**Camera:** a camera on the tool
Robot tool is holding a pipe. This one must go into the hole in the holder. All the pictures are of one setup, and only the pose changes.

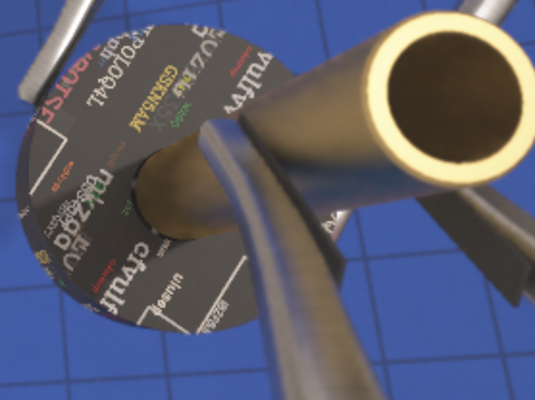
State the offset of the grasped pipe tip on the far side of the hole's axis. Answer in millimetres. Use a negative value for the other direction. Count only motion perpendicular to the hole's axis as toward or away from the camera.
0
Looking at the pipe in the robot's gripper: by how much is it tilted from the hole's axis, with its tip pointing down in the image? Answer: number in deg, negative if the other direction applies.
0

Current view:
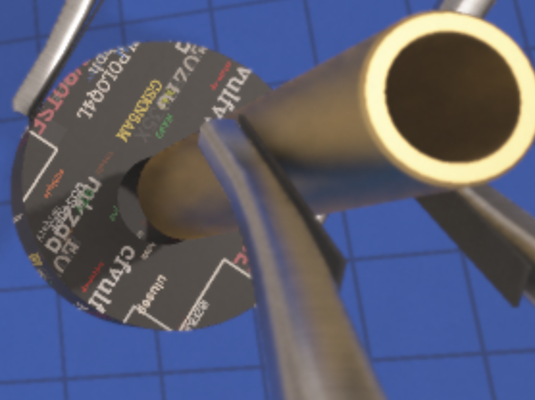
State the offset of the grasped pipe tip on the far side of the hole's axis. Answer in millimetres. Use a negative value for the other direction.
0
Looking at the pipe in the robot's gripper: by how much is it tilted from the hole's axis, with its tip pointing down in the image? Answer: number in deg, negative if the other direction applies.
0

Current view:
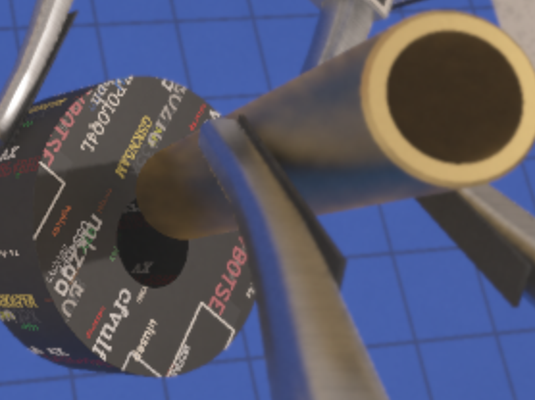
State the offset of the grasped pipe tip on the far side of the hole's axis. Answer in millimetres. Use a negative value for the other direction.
-1
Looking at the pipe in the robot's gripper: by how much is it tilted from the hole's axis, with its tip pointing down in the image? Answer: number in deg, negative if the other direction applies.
3
